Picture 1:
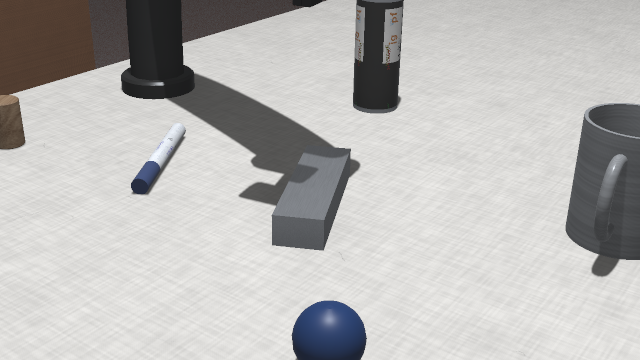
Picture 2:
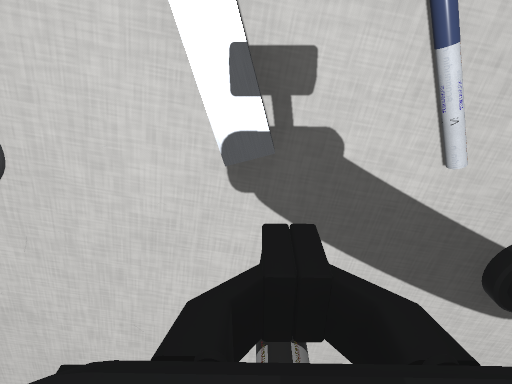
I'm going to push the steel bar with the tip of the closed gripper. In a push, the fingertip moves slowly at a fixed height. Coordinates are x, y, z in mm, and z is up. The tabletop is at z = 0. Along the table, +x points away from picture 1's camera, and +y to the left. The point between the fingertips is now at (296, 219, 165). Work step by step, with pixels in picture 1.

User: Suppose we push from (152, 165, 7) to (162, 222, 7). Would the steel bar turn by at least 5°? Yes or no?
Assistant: Center of mass: (314, 193)
Path: (371, 243) to (299, 236)
Looking along the push, its line passes 66 mm left of the center of mass.
Pushing on the left turns it clockwise.
Answer: Yes
